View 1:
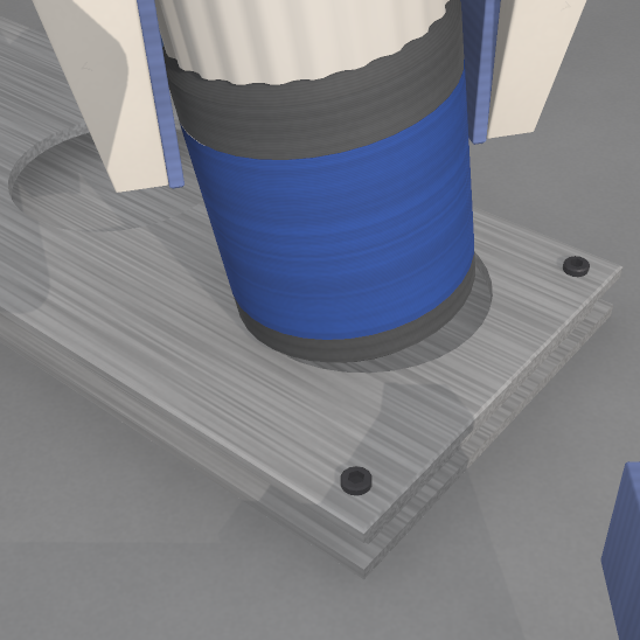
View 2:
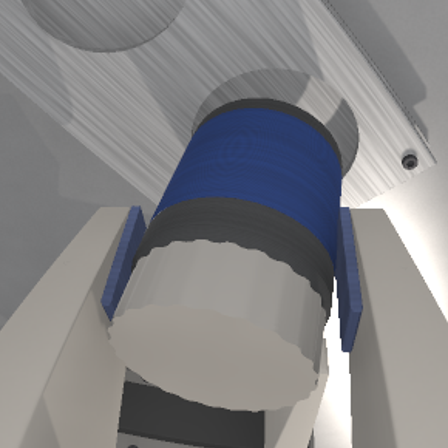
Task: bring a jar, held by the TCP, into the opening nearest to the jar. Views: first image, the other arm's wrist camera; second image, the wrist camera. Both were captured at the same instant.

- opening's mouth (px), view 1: [364, 285]
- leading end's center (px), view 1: [355, 288]
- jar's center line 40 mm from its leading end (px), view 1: [309, 30]
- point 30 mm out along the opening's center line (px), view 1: [363, 104]
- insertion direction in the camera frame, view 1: [0.02, 0.67, 0.74]
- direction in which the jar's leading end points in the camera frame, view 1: [0.16, 0.65, 0.75]
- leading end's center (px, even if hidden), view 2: [266, 160]
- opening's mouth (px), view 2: [275, 144]
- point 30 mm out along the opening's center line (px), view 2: [272, 236]
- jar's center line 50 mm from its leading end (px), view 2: [216, 343]
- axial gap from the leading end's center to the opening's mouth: 0.2 cm
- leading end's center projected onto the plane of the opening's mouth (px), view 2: [266, 154]
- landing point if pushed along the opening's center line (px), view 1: [355, 300]

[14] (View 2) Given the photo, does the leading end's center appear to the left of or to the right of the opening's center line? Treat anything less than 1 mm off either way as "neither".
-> left

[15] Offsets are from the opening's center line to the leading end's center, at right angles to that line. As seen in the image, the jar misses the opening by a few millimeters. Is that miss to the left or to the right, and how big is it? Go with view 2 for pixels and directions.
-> To the left, 2 mm

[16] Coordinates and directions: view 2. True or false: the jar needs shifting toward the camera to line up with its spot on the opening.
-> True

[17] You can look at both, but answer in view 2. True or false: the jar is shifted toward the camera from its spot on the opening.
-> False

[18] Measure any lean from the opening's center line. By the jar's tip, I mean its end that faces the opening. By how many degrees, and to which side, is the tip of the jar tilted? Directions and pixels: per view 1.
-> 8° to the right

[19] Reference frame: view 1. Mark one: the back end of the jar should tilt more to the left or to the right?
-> right

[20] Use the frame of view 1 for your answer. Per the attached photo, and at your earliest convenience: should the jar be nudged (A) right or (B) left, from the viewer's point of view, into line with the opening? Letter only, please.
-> A
